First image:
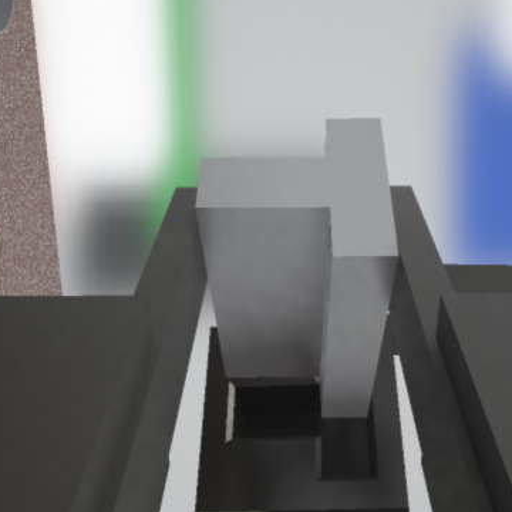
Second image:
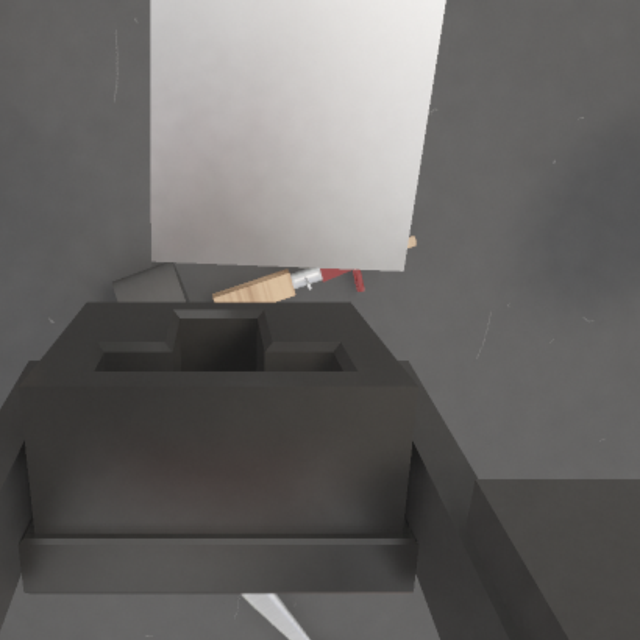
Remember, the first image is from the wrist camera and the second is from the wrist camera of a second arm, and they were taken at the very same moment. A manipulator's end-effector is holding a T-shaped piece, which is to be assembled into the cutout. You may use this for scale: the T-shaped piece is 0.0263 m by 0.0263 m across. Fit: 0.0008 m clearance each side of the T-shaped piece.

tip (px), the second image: [269, 239]
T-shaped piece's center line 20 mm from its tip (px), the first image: [294, 296]
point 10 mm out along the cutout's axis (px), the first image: [295, 387]
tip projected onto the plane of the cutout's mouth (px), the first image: [299, 380]

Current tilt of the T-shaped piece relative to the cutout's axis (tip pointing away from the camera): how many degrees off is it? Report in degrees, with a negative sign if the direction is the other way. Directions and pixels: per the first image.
-1

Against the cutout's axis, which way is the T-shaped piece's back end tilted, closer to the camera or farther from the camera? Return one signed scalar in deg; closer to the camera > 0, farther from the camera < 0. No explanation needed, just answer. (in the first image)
-1
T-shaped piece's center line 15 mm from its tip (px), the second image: [279, 102]

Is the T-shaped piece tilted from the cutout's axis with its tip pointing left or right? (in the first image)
left

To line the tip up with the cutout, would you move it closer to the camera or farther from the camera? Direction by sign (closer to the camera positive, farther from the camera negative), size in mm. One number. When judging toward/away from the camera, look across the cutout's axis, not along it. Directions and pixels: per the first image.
6.0
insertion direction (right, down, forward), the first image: [0.08, 0.59, 0.81]
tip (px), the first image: [294, 354]
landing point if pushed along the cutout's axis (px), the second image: [266, 335]
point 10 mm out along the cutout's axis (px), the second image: [218, 255]
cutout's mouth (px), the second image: [218, 335]
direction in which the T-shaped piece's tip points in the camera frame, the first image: [0.00, 0.62, 0.78]
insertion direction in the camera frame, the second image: [0.00, 0.93, 0.38]
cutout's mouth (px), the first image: [299, 408]

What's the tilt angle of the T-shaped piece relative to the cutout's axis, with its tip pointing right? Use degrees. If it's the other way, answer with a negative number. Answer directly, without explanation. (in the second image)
-2

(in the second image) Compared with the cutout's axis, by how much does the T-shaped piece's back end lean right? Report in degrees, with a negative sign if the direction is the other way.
2
